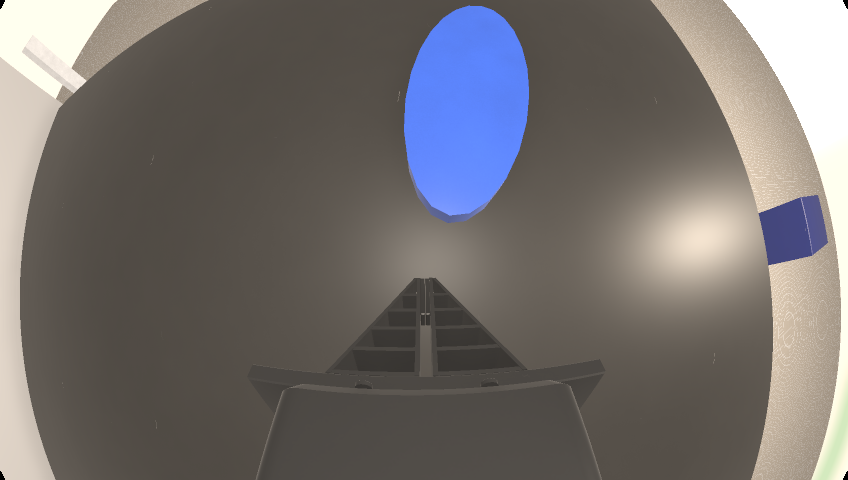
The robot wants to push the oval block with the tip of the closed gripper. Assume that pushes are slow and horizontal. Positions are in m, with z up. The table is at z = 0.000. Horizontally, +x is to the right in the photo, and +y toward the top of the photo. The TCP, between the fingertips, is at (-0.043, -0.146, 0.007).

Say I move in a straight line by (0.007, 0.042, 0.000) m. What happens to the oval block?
It slides along with almost no turn.

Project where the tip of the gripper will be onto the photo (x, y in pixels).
(438, 195)

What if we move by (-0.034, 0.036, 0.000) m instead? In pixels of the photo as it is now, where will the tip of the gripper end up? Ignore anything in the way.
(355, 208)

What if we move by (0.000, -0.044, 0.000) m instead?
(424, 378)

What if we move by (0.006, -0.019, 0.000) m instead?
(437, 326)
